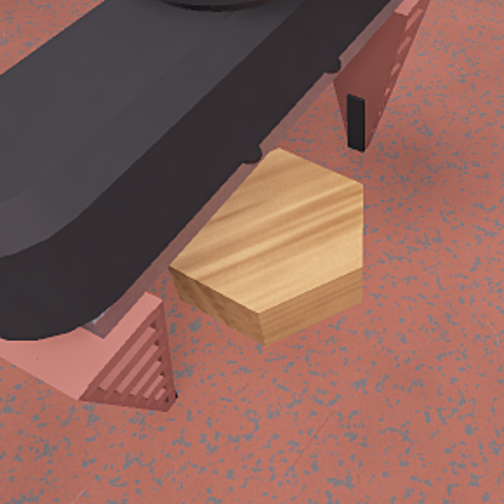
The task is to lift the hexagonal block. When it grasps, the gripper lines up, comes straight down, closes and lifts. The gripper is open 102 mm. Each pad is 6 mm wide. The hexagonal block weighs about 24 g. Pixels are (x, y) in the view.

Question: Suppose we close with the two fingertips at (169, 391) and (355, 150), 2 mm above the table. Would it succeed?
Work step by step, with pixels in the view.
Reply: Way in: clear.
The fingers overlap it by 15 mm from their tips.
Width at the pads: 52 mm
Once gripped, the pads press on it head-on.
Weight: about 24 g
Center of mass: (272, 241), 0 mm horizontally from the middle of where it's gripped
The pads can hold that.
Answer: Yes
